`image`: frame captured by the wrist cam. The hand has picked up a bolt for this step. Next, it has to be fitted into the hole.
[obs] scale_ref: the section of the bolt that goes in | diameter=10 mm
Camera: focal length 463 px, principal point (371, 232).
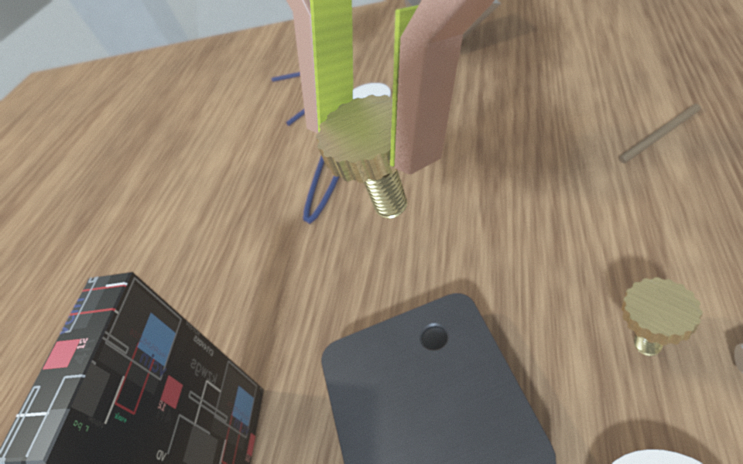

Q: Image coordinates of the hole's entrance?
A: (434, 336)
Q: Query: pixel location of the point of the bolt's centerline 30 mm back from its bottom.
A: (363, 128)
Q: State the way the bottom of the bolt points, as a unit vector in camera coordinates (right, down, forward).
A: [0.26, 0.58, 0.77]
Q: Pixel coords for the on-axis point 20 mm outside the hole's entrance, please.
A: (425, 312)
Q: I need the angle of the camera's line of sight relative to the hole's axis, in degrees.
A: 29 degrees
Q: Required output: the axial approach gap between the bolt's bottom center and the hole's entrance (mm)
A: 79.7 mm
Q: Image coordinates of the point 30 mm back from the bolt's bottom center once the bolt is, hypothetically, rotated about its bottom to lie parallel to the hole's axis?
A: (362, 123)
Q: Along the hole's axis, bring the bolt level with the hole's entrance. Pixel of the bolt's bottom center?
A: (435, 334)
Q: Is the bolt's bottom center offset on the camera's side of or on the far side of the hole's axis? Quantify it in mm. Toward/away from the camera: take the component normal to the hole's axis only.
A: far side, 0.6 mm
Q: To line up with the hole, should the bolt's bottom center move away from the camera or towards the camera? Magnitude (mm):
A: towards, 0.6 mm
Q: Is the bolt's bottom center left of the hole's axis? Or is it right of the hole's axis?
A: right
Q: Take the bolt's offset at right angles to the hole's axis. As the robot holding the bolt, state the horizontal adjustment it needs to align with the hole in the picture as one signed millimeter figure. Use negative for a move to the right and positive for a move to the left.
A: +0.9 mm
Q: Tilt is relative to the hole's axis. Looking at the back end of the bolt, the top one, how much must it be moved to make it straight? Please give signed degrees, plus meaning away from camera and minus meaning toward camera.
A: +4°
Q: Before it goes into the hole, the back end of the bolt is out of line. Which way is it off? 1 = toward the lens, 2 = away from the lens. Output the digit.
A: 1
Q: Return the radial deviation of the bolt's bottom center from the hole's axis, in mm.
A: 1.1 mm
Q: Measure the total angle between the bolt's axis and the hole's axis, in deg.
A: 4 degrees
